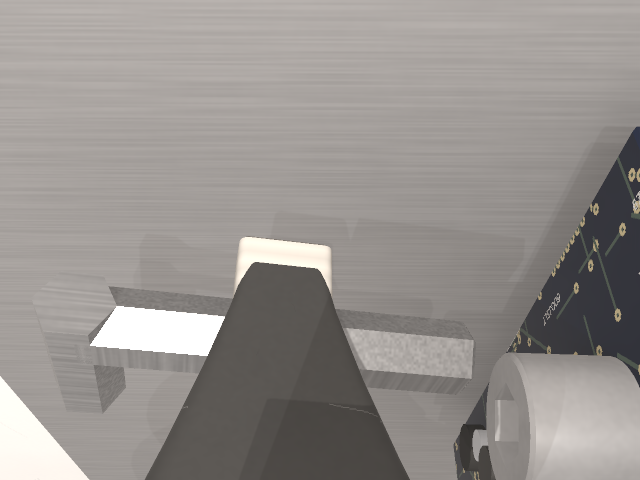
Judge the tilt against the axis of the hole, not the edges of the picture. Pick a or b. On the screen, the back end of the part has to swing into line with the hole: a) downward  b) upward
a
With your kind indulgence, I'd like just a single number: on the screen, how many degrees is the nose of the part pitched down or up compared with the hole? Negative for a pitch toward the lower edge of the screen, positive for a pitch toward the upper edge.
-2.7°
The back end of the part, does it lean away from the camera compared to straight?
No
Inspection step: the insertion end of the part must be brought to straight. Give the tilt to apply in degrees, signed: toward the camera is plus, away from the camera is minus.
7.2°
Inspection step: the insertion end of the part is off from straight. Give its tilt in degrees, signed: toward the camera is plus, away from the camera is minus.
-7.2°
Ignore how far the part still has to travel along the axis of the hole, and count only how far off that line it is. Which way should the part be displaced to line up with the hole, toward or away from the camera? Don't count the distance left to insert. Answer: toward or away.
toward
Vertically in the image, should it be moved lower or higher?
Lower
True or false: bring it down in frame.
True
